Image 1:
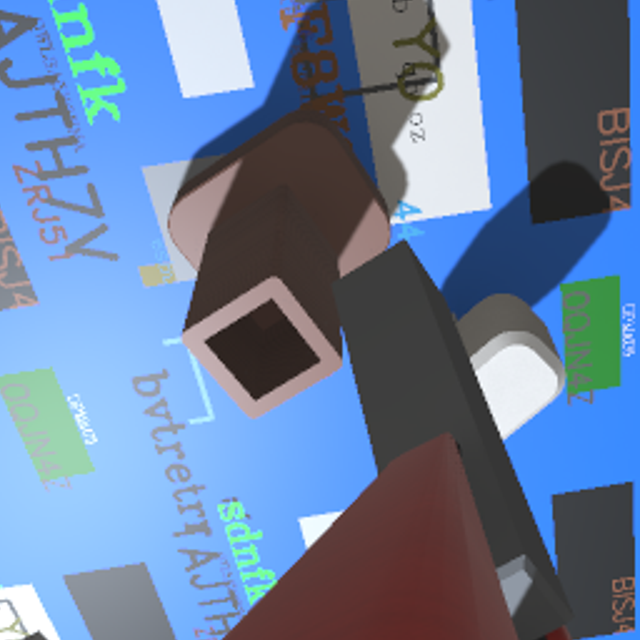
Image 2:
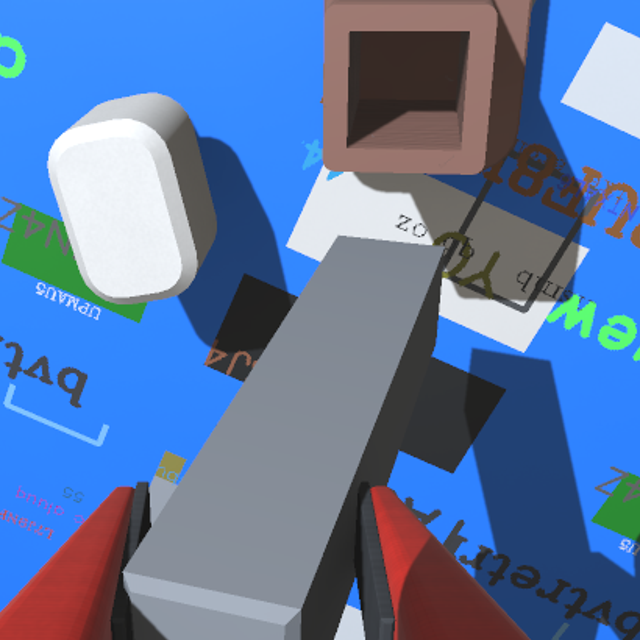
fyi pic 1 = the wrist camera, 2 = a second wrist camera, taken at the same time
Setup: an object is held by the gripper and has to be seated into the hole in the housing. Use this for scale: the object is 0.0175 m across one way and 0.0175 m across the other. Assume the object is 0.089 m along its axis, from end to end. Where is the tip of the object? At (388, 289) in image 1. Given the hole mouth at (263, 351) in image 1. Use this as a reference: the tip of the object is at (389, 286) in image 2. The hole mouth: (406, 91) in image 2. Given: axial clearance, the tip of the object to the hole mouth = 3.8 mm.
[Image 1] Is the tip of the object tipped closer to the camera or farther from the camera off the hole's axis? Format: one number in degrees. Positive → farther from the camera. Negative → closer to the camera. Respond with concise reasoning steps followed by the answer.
If it were straight, the object would be seen about 25° from end-on
It's seen about 32° from end-on
Its rear end leans 32 - 25 = 7° farther from the camera, so its tip points closer to the camera
Answer: -7
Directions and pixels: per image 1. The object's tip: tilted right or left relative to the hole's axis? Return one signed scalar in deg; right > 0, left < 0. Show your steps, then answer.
Tip at (388, 289)
30 mm back along its center line: (416, 373)
If it were straight, that would be at (398, 358)
The difference has a component of 19.3 px right
At about 5.45 px/mm, that's 19.3 / 5.45 = 3.5 mm
Its rear end leans asin(3.5 / 30) = 7° that way, so its tip points left
Answer: -7
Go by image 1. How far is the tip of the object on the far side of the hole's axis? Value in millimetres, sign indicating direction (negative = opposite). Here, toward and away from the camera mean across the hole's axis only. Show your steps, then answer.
Image 1: tip at (388, 289), hole at (263, 351)
Image 2: tip at (389, 286), hole at (406, 91)
Let g be the gap along the axis, d the offset away from image 1's camera, and s the offset to the right in image 1
s ≈ 26.5 mm
In image 1 it looks -15.9 mm out along the axis: 0.47 g + 0.87 d - 0.12 s = -15.9
In image 2 it looks 31.4 mm out along the axis: 0.21 g - 0.52 d + 0.82 s = 31.4
Solving: g = 4.2 mm, d = -16.9 mm
Answer: -16.9
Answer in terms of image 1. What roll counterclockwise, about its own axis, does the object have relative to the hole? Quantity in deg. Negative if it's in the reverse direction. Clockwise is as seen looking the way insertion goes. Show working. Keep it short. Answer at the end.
Across its tip, its midline runs from (358, 307) to (419, 270)
Matched to the hole, that would run from (358, 308) to (419, 269)
So it's rolled about 1° clockwise
Answer: -1
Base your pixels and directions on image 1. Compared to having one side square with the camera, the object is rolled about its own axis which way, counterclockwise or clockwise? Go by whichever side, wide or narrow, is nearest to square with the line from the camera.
counterclockwise
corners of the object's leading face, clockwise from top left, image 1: (338, 281), (401, 242), (436, 295), (376, 332)
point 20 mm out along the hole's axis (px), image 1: (258, 398)
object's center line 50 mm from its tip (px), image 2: (312, 448)
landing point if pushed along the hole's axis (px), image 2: (389, 278)
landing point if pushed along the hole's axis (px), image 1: (387, 281)
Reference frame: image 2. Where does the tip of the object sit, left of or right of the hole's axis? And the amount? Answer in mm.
0.0 mm
